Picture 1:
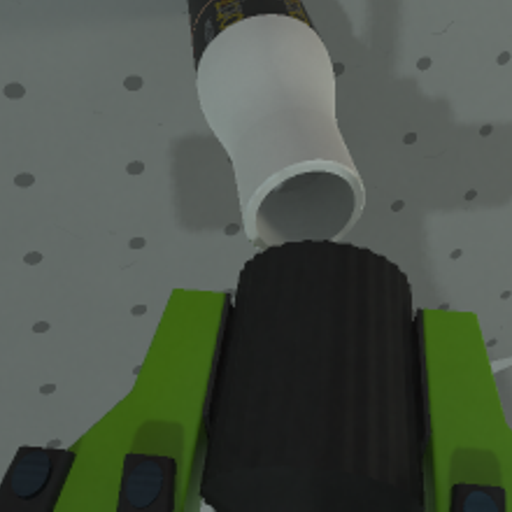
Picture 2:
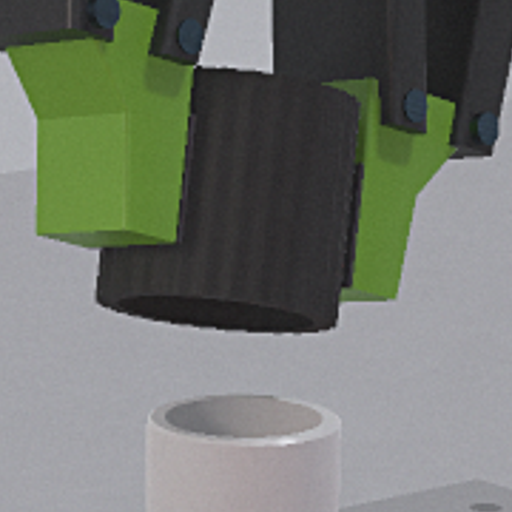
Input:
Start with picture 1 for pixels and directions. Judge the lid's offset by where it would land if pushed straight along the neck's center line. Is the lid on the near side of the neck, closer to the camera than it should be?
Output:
No
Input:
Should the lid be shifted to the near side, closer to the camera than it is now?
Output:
Yes
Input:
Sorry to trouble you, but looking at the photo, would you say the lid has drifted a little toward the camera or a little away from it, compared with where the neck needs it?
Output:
away
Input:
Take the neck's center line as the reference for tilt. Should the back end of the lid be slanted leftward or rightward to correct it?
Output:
It should be slanted rightward.
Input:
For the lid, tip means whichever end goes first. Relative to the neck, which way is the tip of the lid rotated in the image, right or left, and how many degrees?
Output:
Right, 21 degrees
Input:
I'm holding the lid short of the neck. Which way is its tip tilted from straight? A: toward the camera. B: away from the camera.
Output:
A
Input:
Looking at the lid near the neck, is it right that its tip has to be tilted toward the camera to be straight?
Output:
No
